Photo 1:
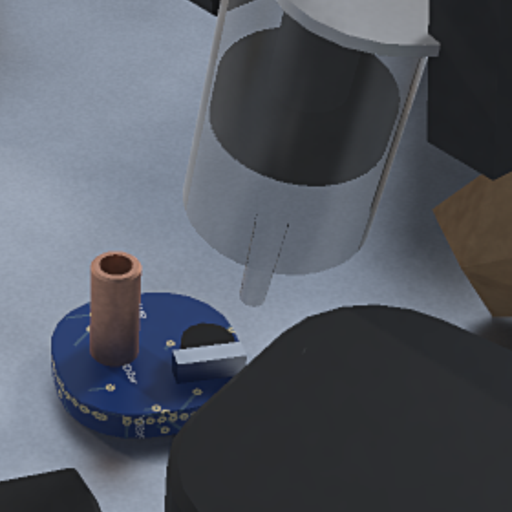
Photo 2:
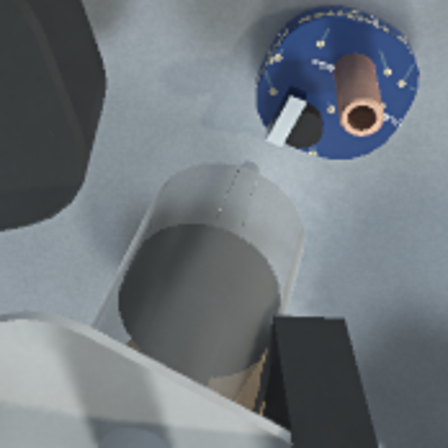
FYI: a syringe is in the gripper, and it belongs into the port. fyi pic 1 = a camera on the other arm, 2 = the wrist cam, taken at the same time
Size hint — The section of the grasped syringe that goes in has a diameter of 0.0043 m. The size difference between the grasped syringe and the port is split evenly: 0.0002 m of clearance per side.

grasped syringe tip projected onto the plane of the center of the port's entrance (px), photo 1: (251,307)
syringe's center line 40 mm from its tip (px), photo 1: (311,71)
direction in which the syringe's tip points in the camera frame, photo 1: [-0.04, 0.70, 0.72]
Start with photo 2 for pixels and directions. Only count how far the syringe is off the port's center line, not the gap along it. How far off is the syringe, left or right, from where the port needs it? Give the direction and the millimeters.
18.6 mm left
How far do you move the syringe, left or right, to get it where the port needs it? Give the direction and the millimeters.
18.6 mm right
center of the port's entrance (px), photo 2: (362,118)
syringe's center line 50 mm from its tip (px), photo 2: (170,376)
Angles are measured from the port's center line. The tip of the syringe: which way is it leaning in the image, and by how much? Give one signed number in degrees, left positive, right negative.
-11°
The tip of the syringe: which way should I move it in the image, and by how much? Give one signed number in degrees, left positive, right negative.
11°
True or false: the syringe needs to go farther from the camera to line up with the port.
False
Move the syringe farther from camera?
No
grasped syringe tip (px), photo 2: (249,170)
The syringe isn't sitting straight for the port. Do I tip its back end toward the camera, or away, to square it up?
Away
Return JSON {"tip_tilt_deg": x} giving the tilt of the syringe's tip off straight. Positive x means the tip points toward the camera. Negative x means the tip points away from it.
{"tip_tilt_deg": -3}
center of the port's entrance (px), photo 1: (116,264)
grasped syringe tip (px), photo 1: (252,297)
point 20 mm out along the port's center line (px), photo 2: (373,188)
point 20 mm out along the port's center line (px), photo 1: (118,146)
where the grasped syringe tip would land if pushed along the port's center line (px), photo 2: (249,164)
